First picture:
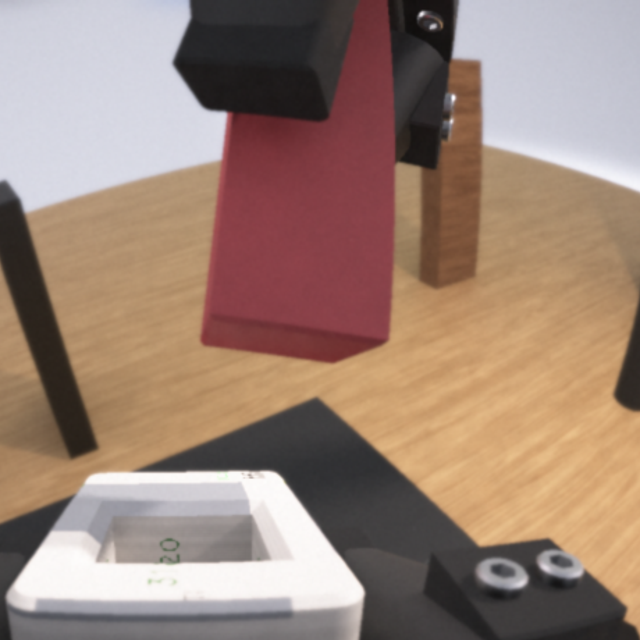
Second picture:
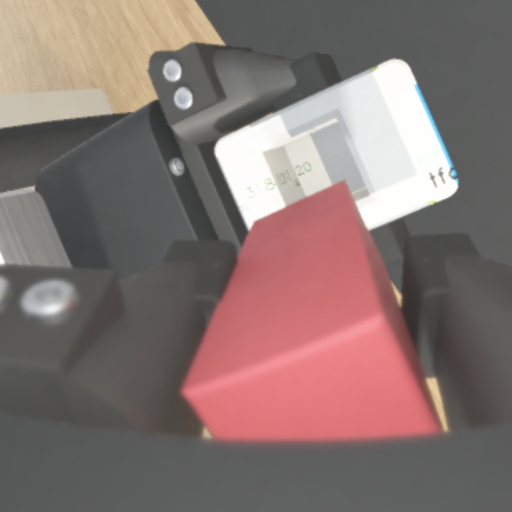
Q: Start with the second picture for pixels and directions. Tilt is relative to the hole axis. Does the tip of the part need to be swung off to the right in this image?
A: Yes.

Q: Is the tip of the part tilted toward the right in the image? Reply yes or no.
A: no

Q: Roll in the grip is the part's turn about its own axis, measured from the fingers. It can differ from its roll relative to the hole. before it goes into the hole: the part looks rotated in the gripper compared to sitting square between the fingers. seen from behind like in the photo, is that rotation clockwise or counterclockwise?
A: counterclockwise

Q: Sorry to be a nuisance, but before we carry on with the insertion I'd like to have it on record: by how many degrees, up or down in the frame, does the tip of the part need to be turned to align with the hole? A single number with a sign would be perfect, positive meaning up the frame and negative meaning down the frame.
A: -4°

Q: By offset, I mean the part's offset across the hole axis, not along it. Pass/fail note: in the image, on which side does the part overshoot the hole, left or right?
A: Right

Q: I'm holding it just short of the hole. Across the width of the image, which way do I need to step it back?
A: To the left.

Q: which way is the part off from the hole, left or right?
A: right

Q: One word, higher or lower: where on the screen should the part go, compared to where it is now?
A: higher

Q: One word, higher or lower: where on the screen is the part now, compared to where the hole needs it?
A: lower
